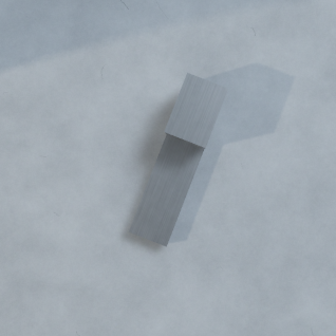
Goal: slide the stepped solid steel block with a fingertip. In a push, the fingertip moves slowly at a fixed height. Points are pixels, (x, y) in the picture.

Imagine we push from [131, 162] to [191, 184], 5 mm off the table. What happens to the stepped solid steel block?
It slides, and turns counterclockwise by about 40° (seen from above).
